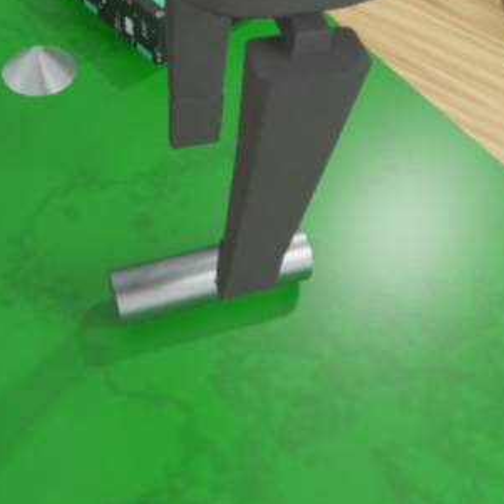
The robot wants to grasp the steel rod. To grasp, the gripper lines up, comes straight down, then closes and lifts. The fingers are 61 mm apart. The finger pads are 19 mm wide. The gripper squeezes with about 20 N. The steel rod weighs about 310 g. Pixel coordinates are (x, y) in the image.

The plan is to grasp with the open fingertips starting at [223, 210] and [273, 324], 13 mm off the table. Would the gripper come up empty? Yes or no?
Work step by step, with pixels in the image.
Way in: clear.
The fingers overlap it by 12 mm from their tips.
Width at the pads: 24 mm
Once gripped, the pads press on it about 5° from head-on.
Weight: about 310 g
Center of mass: [209, 274], 17 mm horizontally from the middle of where it's gripped
The pads can hold that.
Answer: No
